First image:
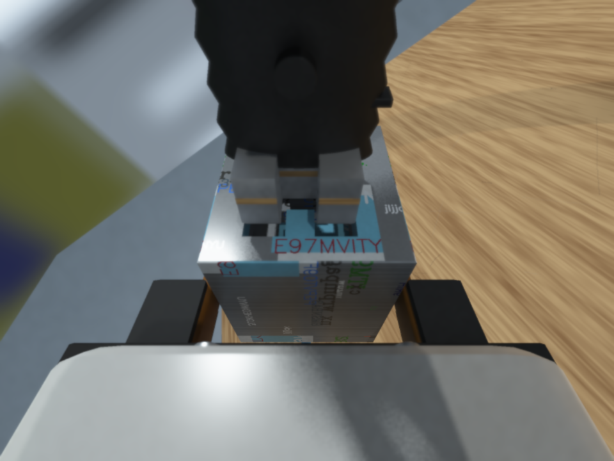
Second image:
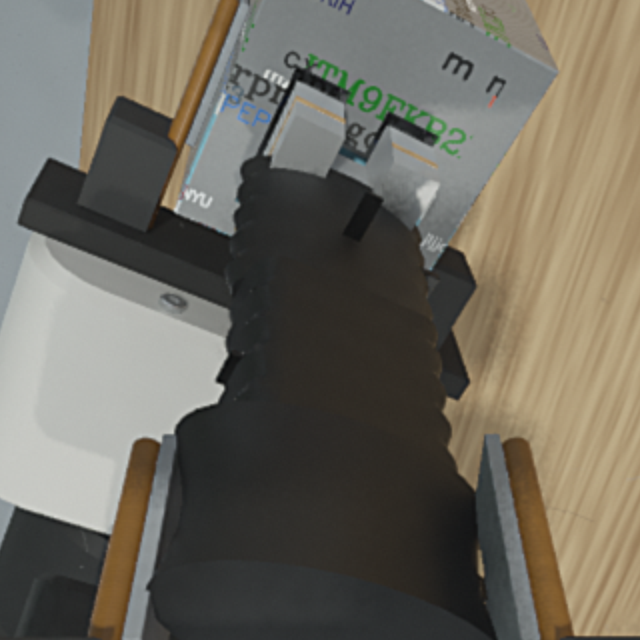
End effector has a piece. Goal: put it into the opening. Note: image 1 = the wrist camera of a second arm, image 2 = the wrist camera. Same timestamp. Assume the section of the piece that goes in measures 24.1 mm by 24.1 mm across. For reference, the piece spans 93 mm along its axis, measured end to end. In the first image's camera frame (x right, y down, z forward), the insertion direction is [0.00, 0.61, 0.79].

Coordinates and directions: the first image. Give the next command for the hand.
It's lined up and straight, so slide it straight in.
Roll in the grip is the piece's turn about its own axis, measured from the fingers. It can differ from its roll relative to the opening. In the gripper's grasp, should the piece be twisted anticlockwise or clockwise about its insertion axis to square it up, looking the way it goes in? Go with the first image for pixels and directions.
Anticlockwise
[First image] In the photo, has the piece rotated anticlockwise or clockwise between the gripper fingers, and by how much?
It has rotated 26.3° clockwise between the fingers.
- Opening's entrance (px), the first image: (300, 194)
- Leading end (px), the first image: (299, 186)
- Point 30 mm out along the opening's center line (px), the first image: (297, 68)
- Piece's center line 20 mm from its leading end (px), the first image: (297, 108)
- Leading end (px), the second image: (333, 176)
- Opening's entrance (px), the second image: (334, 169)
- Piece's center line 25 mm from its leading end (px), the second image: (333, 255)
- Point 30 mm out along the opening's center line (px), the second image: (334, 264)
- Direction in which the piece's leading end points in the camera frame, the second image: [-0.01, -0.68, 0.73]
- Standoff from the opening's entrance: 2.7 mm
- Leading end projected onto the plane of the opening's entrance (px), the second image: (333, 168)
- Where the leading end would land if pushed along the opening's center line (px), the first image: (299, 194)
